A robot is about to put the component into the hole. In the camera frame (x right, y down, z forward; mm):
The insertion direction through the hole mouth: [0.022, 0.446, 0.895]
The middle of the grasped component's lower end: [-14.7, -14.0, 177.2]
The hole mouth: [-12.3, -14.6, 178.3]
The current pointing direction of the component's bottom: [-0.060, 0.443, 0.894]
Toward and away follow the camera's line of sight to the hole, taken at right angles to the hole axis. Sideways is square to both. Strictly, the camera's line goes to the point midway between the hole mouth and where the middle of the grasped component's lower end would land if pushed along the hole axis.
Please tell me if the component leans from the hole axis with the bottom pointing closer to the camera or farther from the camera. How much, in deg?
farther, 1 degree

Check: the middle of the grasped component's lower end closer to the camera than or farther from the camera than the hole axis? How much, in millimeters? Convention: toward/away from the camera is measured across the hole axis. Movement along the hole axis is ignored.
closer, 0.5 mm

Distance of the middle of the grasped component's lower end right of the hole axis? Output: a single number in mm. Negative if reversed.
-2.6

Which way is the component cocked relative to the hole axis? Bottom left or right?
left
